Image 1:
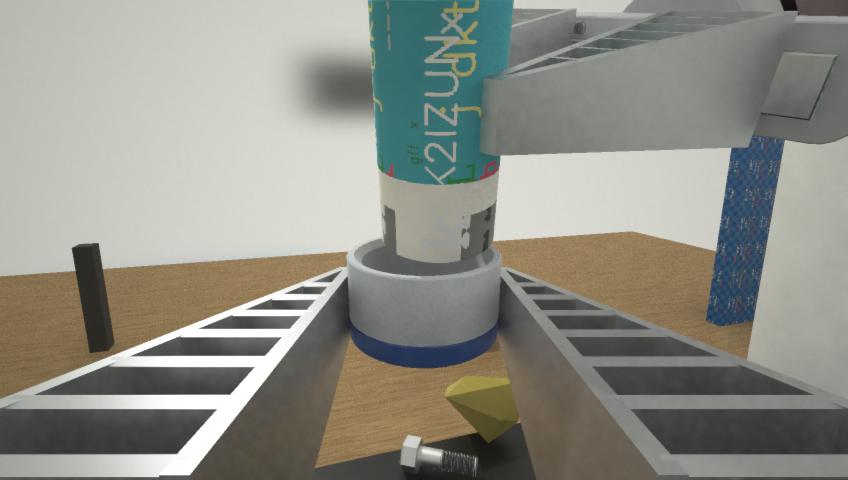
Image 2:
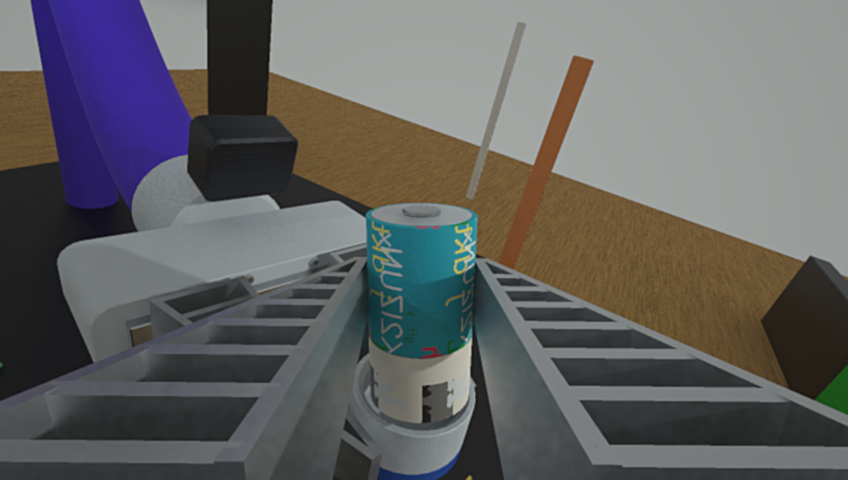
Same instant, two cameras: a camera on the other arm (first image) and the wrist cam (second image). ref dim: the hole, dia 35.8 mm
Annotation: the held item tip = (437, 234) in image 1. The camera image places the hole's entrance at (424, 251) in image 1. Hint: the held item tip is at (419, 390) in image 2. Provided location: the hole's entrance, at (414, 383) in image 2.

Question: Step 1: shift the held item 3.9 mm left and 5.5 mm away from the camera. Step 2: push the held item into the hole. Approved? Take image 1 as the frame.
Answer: Not yet. That move goes the wrong way. Tilt the held item's back end 14° away from the camera, pivoting on its tip. Shift the held item 3.9 mm left and 5.5 mm toward the camera. Then guide it straight in.
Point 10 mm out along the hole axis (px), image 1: (424, 217)
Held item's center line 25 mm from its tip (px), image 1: (438, 152)
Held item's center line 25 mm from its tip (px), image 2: (420, 323)
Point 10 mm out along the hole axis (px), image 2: (419, 362)
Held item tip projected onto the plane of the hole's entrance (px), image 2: (417, 398)
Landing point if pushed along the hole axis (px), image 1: (437, 246)

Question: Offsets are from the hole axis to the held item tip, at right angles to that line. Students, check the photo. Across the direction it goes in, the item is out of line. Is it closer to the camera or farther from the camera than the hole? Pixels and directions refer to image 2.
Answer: Closer
